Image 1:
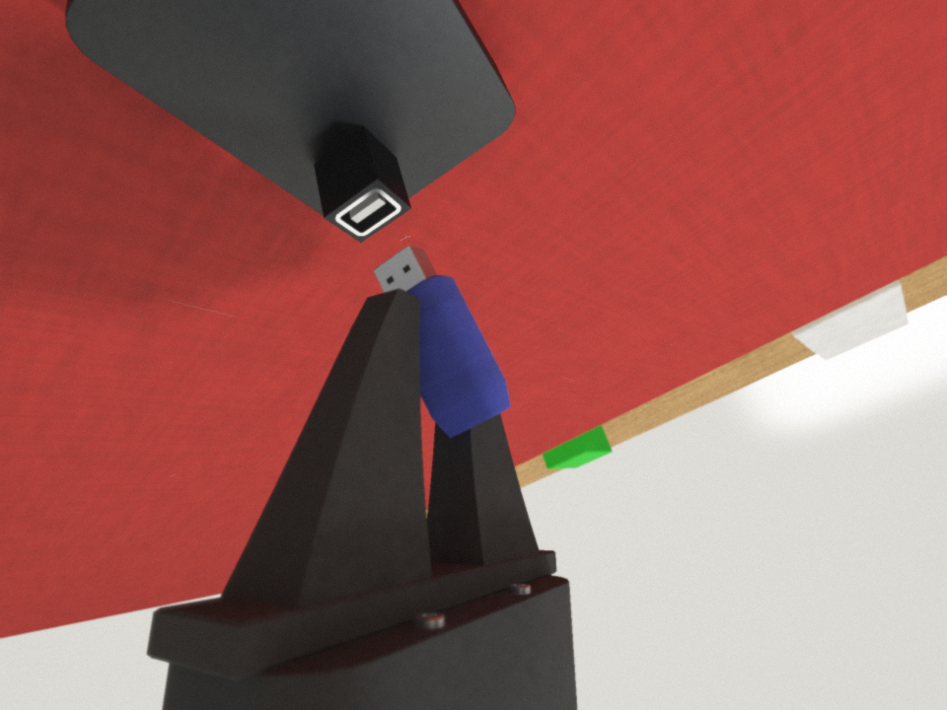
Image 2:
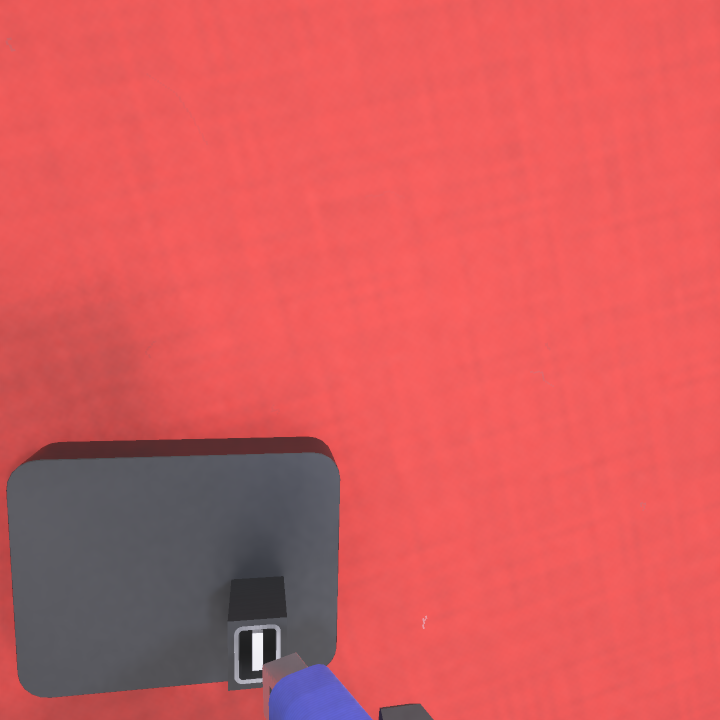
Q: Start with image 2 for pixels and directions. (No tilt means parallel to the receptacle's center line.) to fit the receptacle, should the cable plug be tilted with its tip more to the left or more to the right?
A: right

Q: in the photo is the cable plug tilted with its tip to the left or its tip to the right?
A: left

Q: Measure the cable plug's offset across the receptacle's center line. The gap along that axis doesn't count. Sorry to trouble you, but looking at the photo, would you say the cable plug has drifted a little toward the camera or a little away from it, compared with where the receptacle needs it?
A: toward

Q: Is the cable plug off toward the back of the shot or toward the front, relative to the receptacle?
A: Toward the front

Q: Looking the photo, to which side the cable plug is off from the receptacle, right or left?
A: Right

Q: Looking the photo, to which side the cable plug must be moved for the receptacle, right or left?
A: Left

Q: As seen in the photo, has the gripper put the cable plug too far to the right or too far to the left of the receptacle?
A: It has put it too far to the right.
